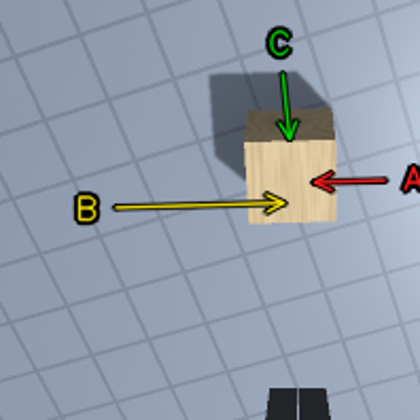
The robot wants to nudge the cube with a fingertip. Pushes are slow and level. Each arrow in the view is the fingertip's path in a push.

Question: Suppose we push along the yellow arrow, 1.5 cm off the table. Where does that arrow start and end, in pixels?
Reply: From [115, 207] to [283, 202]

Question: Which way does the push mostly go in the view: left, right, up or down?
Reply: right

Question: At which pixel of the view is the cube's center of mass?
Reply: [291, 164]

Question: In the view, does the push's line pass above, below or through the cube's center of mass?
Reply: Below it

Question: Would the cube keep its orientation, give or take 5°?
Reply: No.
